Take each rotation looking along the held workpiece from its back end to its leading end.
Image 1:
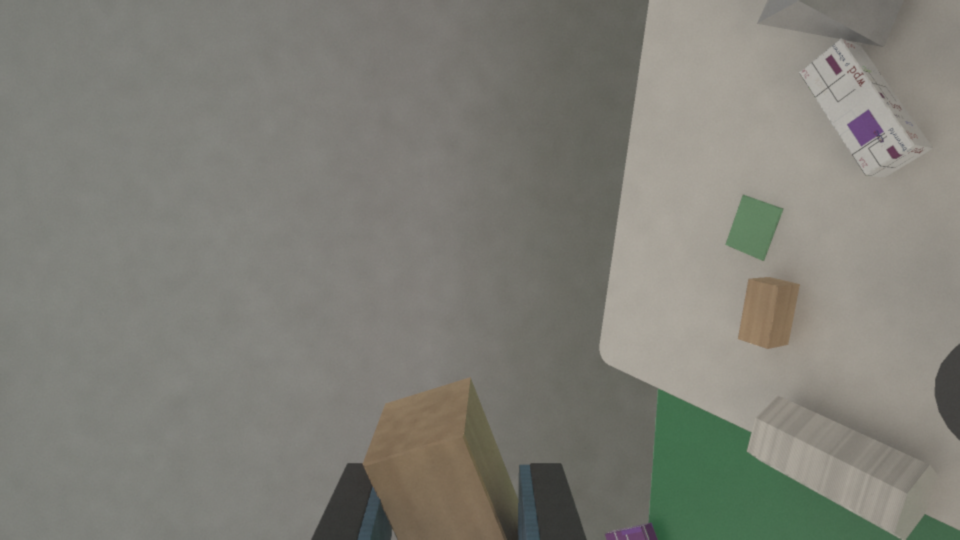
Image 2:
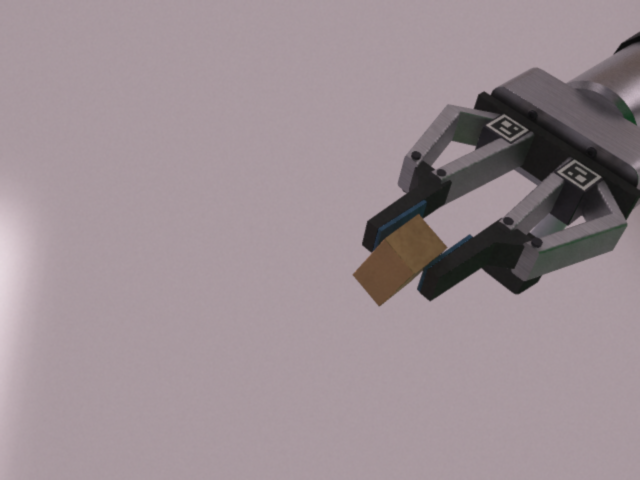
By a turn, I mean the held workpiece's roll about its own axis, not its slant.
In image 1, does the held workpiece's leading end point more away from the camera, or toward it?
away

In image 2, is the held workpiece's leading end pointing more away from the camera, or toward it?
toward

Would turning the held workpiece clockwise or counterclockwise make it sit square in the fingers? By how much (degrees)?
clockwise, 20°

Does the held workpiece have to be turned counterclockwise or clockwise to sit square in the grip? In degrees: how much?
clockwise, 20°
